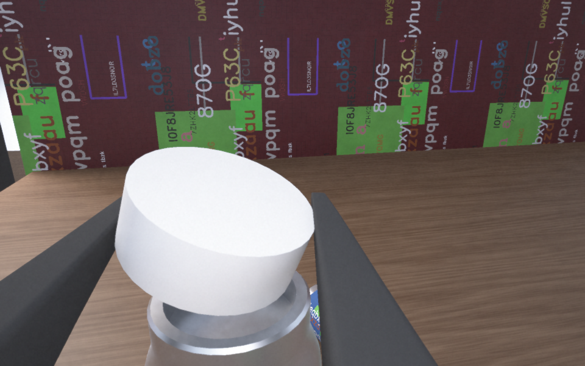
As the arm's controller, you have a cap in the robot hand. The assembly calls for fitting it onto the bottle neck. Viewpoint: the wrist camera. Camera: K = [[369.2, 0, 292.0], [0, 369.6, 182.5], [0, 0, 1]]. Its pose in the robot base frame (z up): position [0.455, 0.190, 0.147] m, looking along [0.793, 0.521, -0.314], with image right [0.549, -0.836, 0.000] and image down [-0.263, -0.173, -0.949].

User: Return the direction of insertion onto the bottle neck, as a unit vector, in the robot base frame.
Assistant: [0.00, 0.00, -1.00]

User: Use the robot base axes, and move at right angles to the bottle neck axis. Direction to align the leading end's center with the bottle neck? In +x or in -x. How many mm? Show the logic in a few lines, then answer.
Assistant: Move right ≈ 5.7 mm, along [0.72, -0.70, 0.00]
Move away from the camera ≈ -7.1 mm, along [0.70, 0.72, 0.00]
x: 5.7 × 0.72 + -7.1 × 0.7 = -0.9 mm
Final answer: -x, 0.9 mm

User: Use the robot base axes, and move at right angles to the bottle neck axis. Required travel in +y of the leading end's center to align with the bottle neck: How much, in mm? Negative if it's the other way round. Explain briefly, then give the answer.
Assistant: Move right ≈ 5.7 mm, along [0.72, -0.70, 0.00]
Move away from the camera ≈ -7.1 mm, along [0.70, 0.72, 0.00]
y: 5.7 × -0.7 + -7.1 × 0.72 = -9.1 mm
Final answer: -9.1

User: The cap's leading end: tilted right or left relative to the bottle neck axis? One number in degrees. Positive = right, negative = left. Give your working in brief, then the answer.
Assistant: Leading end at (210, 245)
20 mm back along its center line: (226, 196)
If it were straight, that would be at (206, 189)
The difference has a component of 19.7 px right
At about 3.25 px/mm, that's 19.7 / 3.25 = 6.1 mm
Its tail end leans asin(6.1 / 20) = 18° that way, so its leading end points left
Final answer: -18

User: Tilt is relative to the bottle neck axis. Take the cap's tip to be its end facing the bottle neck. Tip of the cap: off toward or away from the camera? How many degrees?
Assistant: Away, 13°

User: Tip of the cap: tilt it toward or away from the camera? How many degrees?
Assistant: Toward, 13°

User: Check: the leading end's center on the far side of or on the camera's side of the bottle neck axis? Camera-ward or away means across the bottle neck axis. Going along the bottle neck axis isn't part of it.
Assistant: far side

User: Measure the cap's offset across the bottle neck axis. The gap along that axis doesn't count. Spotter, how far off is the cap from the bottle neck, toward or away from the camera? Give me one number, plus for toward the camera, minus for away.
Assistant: -7.1 mm

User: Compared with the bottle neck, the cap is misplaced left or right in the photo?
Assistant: Left

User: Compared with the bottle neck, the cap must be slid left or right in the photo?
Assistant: Right

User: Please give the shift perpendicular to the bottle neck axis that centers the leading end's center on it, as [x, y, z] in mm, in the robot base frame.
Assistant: [-0.9, -9.1, 0.0]

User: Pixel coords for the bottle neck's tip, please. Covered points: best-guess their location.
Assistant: (231, 292)

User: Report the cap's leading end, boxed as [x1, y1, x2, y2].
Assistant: [115, 196, 292, 316]

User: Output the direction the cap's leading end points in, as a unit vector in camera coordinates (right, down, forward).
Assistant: [-0.34, 0.84, 0.42]

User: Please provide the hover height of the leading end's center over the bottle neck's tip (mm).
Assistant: 14.1 mm

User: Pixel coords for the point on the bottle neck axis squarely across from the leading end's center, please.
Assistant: (228, 254)

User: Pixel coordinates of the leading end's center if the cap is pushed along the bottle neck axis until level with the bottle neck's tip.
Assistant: (213, 282)
